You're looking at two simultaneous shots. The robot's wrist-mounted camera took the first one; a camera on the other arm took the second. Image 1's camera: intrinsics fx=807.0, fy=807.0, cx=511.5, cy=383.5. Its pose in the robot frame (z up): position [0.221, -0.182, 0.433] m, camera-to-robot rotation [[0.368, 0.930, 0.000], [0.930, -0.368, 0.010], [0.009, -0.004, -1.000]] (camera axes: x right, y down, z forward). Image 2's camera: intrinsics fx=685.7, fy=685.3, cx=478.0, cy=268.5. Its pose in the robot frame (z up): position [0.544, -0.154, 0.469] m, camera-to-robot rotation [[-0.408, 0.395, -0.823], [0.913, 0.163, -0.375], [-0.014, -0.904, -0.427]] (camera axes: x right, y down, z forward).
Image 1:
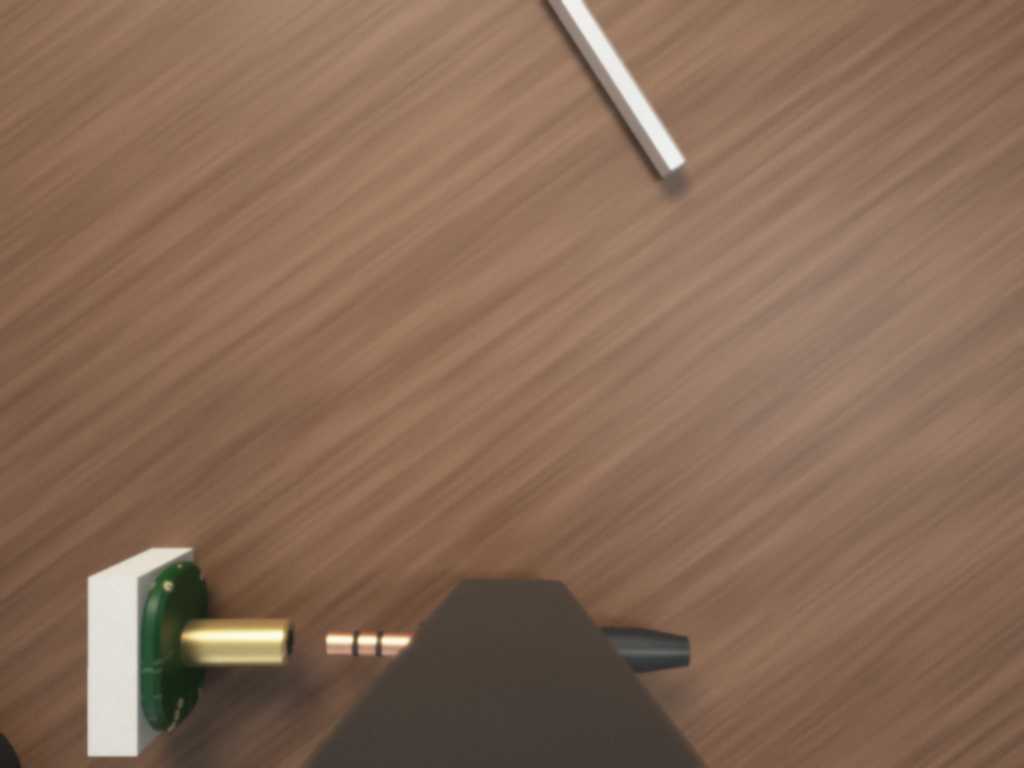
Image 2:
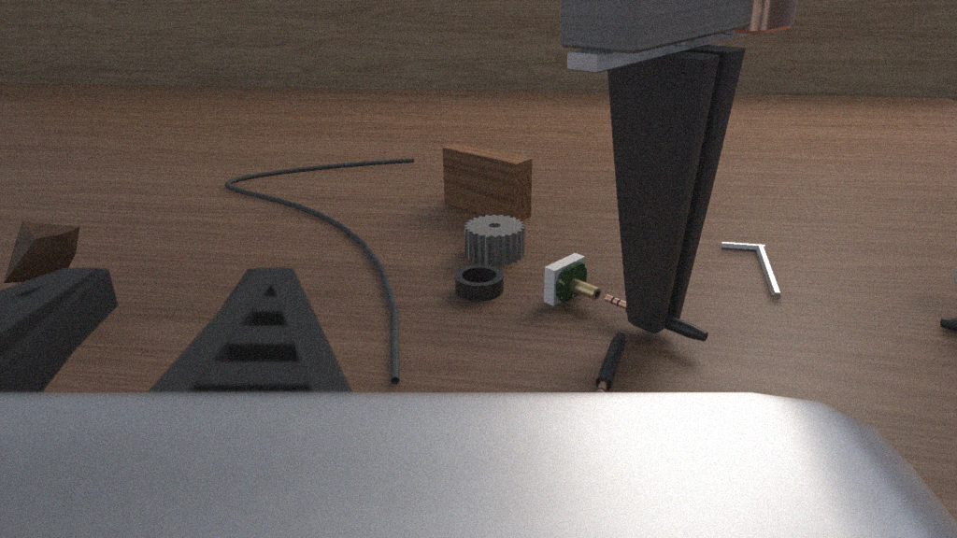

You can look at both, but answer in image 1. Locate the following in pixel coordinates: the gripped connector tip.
x=325, y=642
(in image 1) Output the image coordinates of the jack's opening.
x=289, y=642
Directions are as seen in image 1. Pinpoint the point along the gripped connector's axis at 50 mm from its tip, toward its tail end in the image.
x=660, y=650
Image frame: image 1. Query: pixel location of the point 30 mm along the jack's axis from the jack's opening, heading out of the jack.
x=490, y=641
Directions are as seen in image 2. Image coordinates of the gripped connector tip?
x=606, y=297
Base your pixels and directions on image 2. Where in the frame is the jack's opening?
x=597, y=294
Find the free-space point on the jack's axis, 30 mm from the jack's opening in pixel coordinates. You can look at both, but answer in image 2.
x=649, y=314
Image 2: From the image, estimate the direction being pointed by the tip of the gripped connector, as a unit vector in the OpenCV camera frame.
[-0.68, -0.29, 0.67]
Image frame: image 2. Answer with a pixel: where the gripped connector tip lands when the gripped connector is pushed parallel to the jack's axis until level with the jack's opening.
x=597, y=294
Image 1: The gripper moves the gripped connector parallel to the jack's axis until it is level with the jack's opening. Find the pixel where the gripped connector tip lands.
x=289, y=642
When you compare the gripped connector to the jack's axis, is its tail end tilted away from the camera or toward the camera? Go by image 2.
toward
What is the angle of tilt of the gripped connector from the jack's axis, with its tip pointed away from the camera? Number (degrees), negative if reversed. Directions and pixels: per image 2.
2
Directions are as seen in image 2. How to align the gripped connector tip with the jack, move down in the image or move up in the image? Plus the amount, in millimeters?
0 mm
